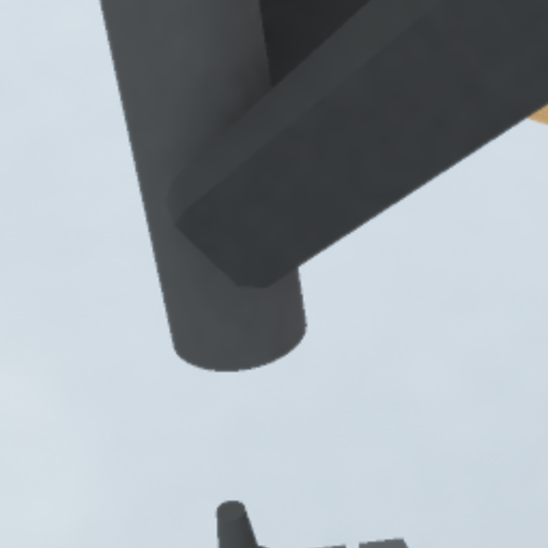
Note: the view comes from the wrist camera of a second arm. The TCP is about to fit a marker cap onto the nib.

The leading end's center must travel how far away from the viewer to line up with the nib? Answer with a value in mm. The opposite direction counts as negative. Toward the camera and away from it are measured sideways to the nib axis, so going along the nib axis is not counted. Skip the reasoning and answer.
-0.4

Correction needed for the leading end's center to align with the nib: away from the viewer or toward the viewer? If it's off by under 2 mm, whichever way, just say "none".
none

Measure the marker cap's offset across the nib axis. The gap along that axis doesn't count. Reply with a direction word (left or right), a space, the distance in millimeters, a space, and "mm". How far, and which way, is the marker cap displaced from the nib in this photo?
right 3.7 mm

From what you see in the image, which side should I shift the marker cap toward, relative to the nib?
The left

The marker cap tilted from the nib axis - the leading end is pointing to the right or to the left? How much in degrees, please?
1 degree right

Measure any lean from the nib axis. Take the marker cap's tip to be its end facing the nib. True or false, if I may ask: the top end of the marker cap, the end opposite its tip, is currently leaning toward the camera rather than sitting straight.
False

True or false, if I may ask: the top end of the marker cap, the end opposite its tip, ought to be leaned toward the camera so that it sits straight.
True

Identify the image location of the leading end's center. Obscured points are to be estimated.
(240,336)

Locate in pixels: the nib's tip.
(230,510)

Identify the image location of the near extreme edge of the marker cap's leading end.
(247,371)

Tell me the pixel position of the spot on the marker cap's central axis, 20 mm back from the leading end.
(202,129)

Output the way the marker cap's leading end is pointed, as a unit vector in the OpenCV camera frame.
[0.10, 0.79, 0.61]

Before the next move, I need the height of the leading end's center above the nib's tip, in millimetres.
20.6

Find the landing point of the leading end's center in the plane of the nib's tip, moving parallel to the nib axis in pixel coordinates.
(267,500)
